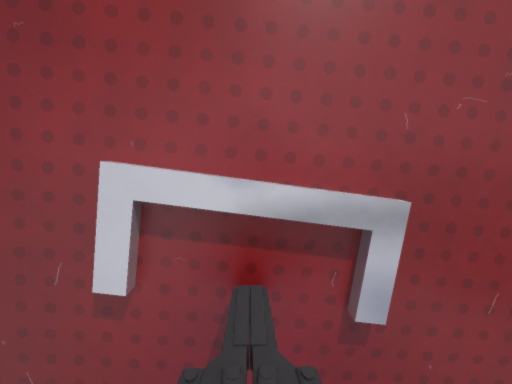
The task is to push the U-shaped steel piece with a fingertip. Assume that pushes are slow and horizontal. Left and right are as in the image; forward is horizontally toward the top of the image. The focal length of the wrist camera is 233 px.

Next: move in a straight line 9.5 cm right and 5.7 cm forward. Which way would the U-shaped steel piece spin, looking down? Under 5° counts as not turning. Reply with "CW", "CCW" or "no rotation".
CCW
